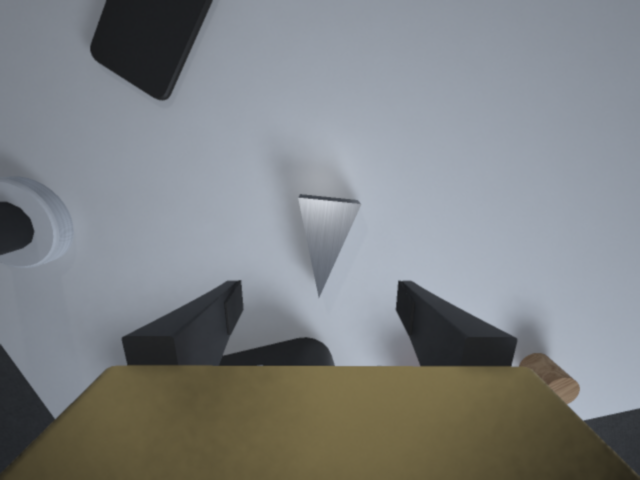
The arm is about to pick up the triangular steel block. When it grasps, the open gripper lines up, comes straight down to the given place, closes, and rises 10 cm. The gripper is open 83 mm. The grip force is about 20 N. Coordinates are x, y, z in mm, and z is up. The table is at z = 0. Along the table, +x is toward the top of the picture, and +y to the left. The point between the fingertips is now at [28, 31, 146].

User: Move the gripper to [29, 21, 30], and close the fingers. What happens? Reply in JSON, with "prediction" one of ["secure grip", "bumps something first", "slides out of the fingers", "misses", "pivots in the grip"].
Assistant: {"prediction": "misses"}

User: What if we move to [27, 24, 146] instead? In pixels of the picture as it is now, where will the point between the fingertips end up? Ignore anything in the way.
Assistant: [331, 296]

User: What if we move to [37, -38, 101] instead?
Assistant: [420, 253]

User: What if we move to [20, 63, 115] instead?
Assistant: [269, 285]

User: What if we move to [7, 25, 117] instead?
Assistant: [328, 303]

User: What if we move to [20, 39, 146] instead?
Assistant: [304, 308]

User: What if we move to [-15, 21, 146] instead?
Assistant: [335, 362]

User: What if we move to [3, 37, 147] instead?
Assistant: [308, 336]

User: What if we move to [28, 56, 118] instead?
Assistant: [279, 274]
